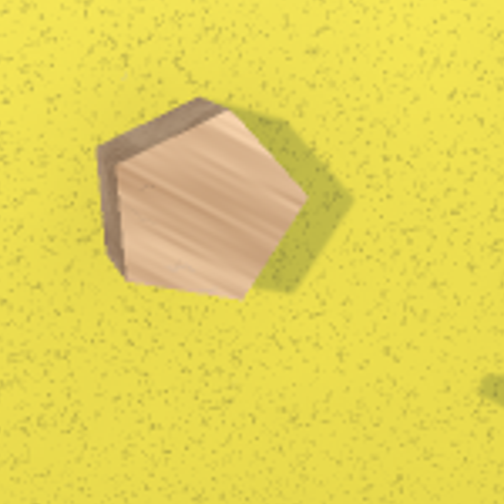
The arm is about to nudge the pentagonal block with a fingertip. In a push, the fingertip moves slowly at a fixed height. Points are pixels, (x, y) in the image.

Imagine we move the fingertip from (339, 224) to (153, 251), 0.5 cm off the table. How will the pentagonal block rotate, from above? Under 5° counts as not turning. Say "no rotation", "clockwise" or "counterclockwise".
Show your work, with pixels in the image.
In the image, it goes mostly left.
The center of mass is at (189, 200). Projected to the push's height, it's at (182, 194).
The push's line passes below the center of mass.
Pushing left, below the center of mass, turns it clockwise.
Answer: clockwise
